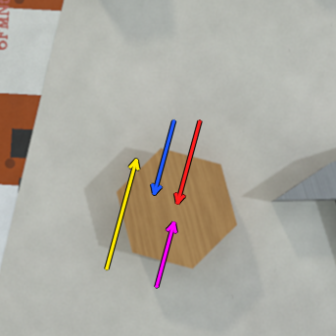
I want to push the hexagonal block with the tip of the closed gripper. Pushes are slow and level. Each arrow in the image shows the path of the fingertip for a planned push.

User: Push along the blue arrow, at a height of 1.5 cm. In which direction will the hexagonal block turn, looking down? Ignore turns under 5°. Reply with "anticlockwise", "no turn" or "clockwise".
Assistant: anticlockwise
